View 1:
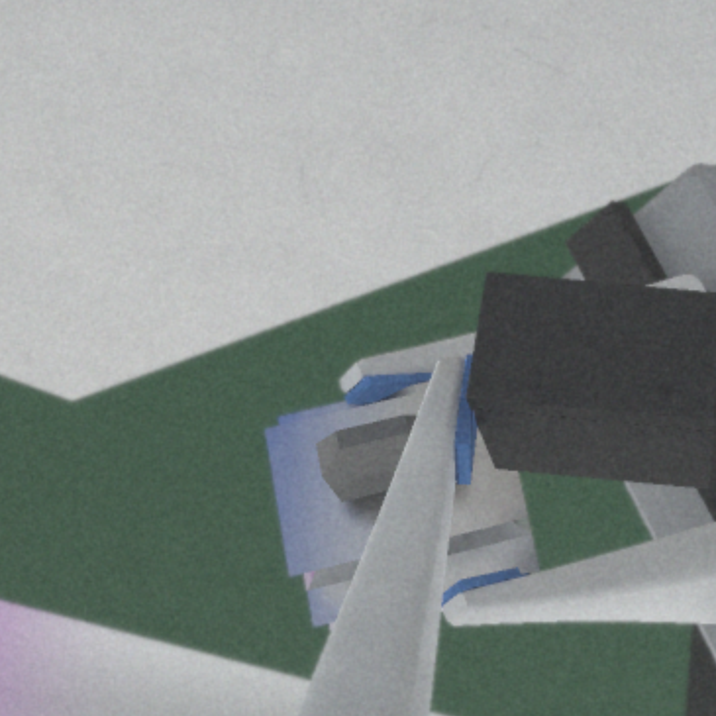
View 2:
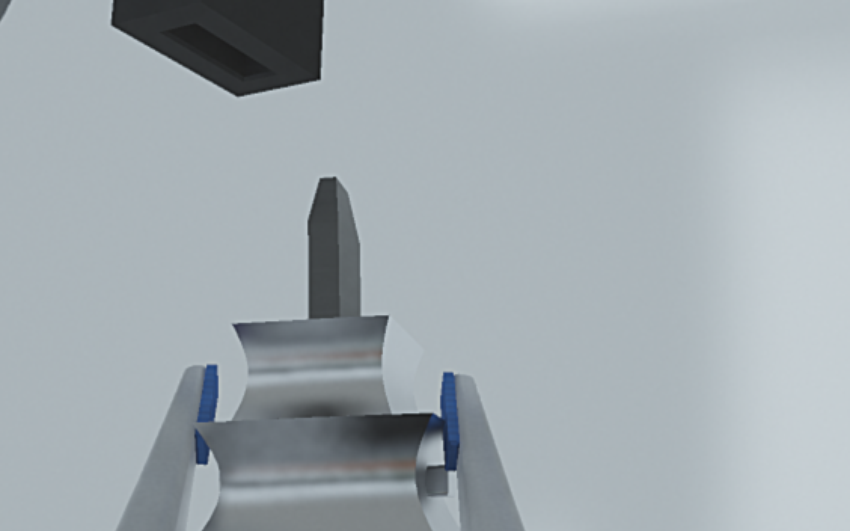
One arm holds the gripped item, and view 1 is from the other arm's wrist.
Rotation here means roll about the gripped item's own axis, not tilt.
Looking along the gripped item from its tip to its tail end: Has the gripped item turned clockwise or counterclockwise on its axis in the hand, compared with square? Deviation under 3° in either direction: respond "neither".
Clockwise

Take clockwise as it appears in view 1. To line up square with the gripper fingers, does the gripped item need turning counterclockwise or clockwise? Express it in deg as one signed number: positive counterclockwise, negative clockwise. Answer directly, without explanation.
+13

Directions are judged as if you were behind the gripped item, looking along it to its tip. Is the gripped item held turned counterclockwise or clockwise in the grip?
Counterclockwise

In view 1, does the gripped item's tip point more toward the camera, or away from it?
Toward
